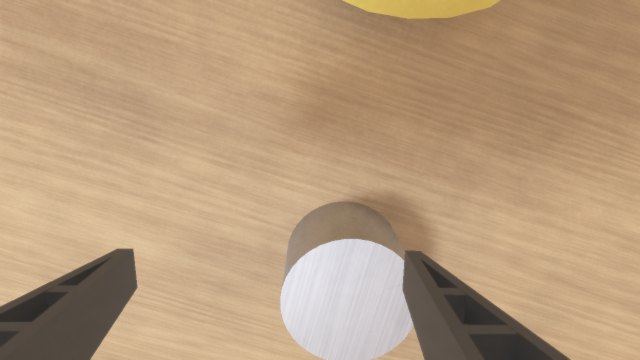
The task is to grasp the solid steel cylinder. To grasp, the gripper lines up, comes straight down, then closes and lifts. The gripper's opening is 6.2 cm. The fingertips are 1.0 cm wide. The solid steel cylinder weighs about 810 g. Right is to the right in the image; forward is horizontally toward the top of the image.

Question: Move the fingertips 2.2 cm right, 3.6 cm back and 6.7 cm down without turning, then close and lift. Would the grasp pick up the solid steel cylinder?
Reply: Yes

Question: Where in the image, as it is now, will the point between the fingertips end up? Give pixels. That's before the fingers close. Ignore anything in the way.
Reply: (345, 274)

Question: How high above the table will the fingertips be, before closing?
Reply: 3.9 cm

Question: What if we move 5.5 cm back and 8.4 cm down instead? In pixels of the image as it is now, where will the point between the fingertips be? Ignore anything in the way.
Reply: (292, 294)

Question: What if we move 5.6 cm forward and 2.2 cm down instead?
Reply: (272, 19)
